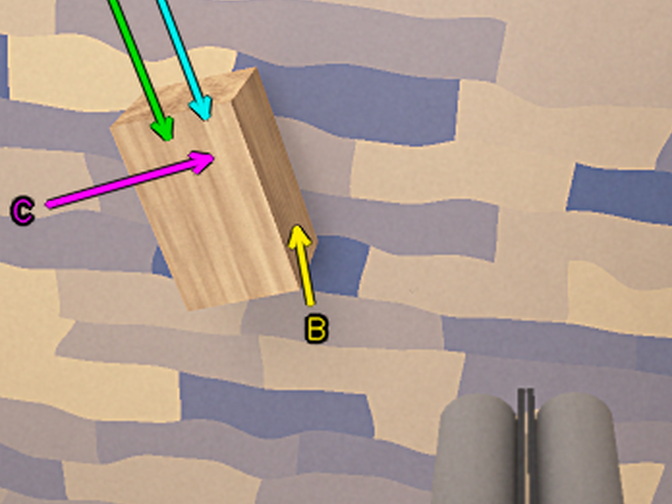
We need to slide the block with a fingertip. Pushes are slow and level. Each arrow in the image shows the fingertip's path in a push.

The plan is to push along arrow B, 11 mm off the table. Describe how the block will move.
It slides, and turns counterclockwise by about 10° (seen from above).
